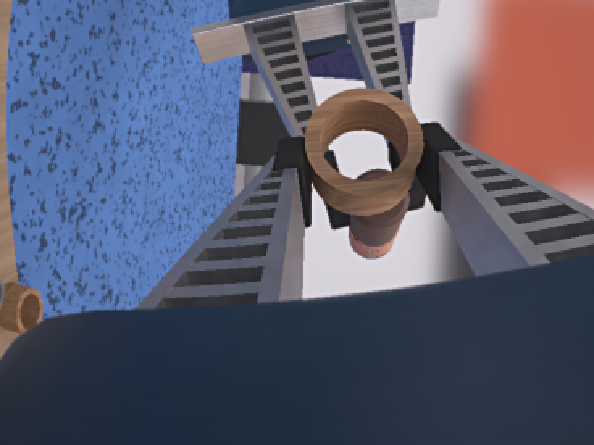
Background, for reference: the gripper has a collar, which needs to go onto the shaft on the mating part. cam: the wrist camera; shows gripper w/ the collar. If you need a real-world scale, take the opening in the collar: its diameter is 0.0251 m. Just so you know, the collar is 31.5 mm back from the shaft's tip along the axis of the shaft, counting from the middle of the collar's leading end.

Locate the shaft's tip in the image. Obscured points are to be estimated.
(379, 196)
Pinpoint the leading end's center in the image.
(362, 165)
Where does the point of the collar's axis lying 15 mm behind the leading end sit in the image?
(363, 145)
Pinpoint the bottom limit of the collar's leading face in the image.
(362, 216)
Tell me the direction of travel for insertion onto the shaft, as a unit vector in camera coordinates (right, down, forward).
[-0.02, 0.37, 0.93]
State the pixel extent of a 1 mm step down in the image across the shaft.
2.6
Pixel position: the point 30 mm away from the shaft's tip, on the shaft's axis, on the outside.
(383, 174)
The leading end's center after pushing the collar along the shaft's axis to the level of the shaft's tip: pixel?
(360, 190)
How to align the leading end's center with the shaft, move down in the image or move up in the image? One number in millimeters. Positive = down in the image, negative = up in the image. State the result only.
2.4
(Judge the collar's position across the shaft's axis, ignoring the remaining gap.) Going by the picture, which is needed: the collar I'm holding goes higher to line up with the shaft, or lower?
lower
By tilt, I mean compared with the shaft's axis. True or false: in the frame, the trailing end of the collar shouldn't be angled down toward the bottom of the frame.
False
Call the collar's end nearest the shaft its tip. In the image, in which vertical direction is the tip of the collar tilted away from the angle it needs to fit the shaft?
Down
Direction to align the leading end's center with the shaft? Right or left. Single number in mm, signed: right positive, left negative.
6.8
